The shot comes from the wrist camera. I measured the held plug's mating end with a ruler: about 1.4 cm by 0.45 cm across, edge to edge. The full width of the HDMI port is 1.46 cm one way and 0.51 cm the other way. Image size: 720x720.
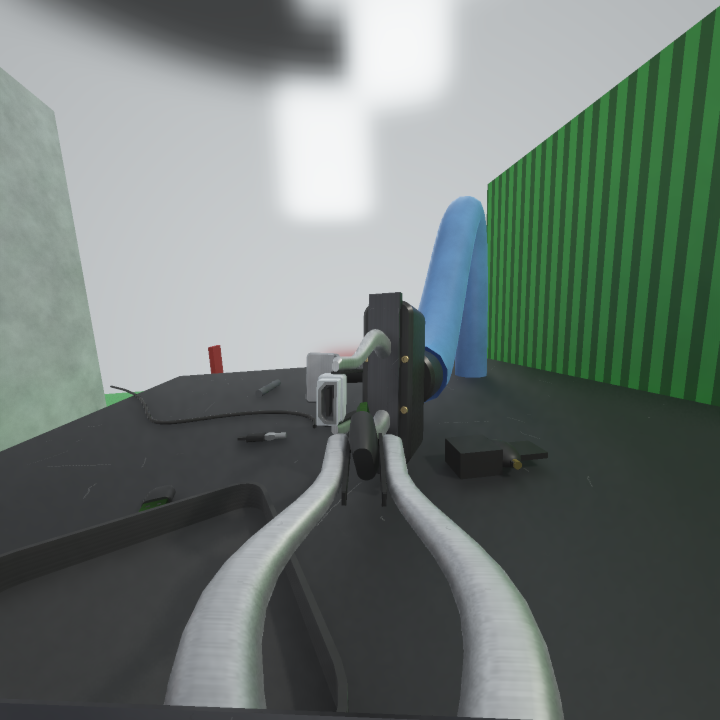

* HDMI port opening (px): [327, 403]
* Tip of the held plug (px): [365, 417]
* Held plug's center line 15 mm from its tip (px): [364, 441]
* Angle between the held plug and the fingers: 0°
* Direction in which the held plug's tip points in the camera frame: [0.02, -0.34, 0.94]
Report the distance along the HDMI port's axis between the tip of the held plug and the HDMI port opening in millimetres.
Unclear from nearly end-on: roughly 0 to 6 mm. A side view would settle it.
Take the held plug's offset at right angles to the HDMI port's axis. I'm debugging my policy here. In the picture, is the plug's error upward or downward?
Downward
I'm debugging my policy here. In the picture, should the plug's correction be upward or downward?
Upward
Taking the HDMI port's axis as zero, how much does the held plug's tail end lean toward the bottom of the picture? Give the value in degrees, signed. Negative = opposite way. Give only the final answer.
19
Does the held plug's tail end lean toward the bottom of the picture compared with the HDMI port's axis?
Yes
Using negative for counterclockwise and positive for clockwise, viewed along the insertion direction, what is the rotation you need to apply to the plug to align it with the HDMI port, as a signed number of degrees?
+12°
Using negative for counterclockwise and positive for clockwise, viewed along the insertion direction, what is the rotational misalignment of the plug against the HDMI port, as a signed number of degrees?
-12°
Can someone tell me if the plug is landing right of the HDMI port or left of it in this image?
It's landing right of it.
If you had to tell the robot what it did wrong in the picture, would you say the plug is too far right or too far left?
I'd say it's too far right.
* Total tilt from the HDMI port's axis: 19°
